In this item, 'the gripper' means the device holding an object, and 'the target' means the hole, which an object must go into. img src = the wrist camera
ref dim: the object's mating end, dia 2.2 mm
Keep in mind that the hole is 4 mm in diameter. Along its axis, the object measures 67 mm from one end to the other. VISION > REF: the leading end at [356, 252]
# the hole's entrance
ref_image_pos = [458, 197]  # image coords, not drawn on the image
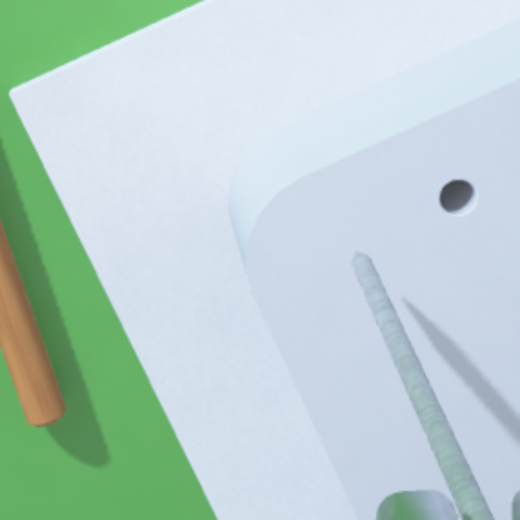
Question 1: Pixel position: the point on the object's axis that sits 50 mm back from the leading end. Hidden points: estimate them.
[465, 491]
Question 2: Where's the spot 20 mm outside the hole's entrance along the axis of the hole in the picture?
[505, 250]
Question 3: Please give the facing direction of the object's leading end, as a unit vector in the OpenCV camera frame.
[-0.04, -0.29, 0.96]
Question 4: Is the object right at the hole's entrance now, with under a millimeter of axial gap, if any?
no
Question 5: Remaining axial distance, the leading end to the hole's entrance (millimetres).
4.2 mm
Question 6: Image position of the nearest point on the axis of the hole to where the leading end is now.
[467, 207]
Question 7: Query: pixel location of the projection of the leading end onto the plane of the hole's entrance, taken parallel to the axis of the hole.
[350, 241]
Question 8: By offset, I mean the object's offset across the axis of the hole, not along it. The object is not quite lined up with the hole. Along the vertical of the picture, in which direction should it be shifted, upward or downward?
Upward
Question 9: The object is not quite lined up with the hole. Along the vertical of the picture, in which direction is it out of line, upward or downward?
Downward
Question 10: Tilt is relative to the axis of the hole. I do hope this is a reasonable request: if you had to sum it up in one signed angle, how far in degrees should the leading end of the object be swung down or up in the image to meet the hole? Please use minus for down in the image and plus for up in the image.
-4°
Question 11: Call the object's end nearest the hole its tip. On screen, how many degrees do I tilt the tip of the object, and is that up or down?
4°, down
